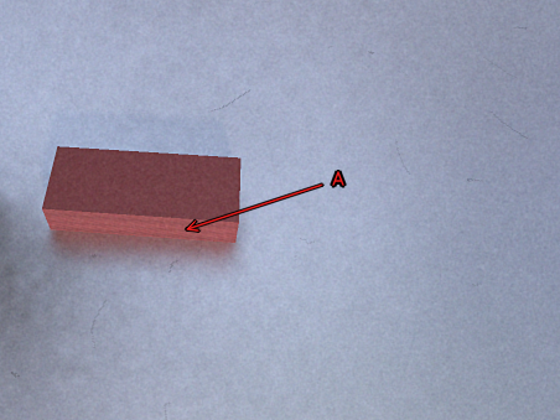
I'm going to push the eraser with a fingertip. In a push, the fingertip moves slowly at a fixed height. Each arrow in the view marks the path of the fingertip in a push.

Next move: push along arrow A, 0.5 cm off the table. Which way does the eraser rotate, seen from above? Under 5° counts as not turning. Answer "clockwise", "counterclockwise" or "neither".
clockwise
